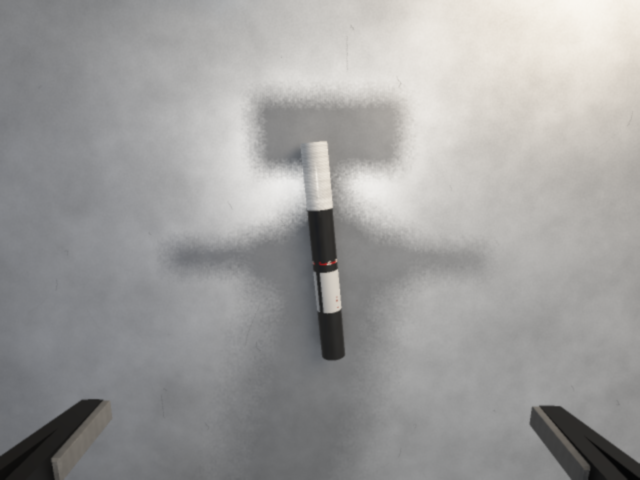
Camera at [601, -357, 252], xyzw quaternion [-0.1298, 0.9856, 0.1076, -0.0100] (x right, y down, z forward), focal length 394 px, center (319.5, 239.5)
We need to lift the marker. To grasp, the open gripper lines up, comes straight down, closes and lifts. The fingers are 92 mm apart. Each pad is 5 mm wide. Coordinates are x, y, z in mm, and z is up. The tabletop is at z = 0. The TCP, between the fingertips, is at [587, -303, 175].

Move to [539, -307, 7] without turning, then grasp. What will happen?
A finger hits the marker on the way in.
